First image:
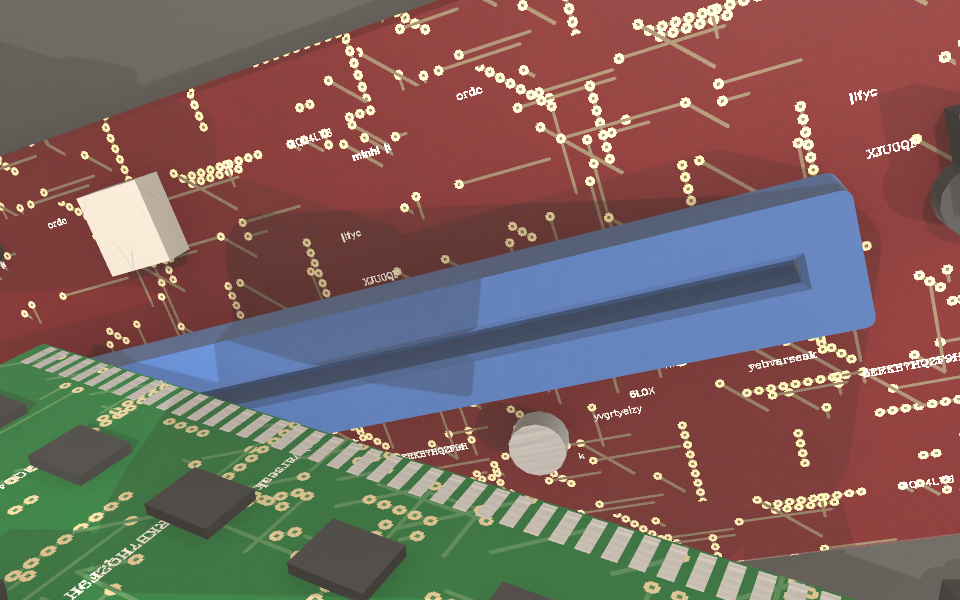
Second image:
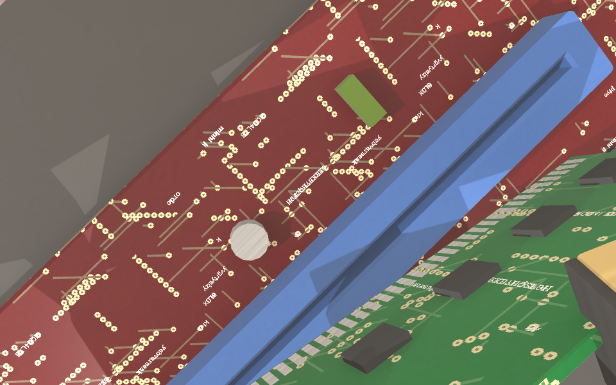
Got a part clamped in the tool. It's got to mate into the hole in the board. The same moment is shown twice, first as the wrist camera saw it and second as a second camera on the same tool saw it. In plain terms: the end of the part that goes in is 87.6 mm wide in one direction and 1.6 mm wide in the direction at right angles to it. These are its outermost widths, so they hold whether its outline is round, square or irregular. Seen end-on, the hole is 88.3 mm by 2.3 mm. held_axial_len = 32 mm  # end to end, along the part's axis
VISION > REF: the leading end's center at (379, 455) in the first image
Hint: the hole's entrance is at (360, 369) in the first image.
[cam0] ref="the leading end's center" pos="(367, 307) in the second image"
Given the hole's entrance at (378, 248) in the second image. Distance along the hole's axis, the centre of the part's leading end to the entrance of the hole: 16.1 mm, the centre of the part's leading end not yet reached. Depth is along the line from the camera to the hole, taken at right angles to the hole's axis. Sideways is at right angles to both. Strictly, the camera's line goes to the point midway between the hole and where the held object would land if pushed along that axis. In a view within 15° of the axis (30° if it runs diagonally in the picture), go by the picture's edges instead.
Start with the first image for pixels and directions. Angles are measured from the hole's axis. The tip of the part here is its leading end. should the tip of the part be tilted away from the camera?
yes

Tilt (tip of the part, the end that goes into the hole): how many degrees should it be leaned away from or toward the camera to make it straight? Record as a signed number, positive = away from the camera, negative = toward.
13°

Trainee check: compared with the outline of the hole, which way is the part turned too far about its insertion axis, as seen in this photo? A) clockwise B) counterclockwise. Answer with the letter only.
A

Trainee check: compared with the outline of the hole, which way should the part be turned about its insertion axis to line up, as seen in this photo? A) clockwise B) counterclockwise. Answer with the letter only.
B

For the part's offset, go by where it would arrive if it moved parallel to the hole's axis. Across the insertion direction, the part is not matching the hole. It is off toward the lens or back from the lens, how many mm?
Toward the lens, 4.2 mm.

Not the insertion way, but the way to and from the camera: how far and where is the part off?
4.2 mm too close to the camera
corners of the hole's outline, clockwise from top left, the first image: (38, 430), (780, 264), (786, 288), (47, 447)
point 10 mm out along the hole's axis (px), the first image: (324, 415)
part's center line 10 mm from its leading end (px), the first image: (303, 525)
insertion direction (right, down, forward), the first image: [0.21, -0.35, 0.91]
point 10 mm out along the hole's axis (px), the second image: (399, 267)
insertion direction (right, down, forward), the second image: [-0.17, -0.17, 0.97]
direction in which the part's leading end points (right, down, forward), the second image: [-0.38, 0.04, 0.92]
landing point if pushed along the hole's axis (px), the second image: (339, 270)
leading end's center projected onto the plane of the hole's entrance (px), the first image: (427, 373)

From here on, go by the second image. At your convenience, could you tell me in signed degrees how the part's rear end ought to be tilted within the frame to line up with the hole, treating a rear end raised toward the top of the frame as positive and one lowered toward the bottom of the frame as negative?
-11°

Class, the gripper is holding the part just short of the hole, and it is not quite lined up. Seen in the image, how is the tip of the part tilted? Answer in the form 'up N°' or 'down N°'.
down 11°

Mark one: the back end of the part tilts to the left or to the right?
right

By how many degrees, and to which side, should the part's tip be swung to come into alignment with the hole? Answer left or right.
13 degrees, right
